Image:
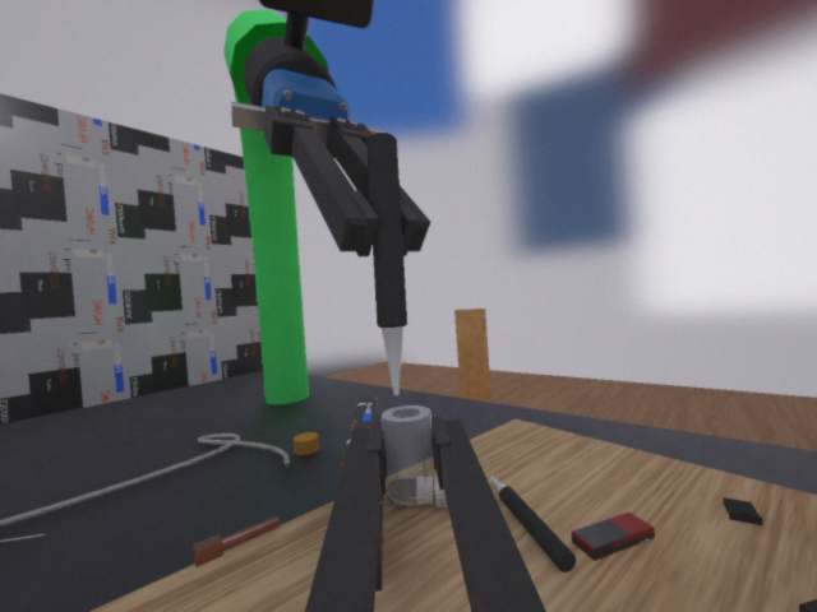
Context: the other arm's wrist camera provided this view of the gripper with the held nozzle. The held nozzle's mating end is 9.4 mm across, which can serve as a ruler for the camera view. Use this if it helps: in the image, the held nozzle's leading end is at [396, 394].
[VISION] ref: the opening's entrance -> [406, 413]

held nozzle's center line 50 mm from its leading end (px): [389, 274]
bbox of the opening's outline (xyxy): [391, 408, 420, 417]
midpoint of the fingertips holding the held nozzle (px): [388, 238]
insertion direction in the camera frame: [0.08, 1.00, 0.02]
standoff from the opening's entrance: 7.2 mm
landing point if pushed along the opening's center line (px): [397, 411]
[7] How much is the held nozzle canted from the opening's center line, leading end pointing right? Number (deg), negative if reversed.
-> -1
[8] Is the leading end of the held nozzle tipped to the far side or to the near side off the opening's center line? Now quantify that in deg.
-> near side, 2 deg
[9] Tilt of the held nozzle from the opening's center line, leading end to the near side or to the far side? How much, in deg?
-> near side, 2 deg
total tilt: 2 deg
